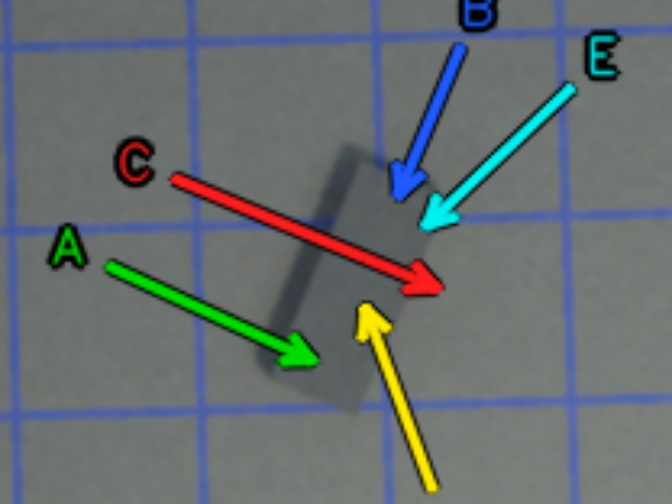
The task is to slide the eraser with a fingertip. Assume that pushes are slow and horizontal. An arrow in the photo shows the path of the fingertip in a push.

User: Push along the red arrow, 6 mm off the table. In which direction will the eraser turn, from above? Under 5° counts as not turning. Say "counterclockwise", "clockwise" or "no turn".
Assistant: clockwise
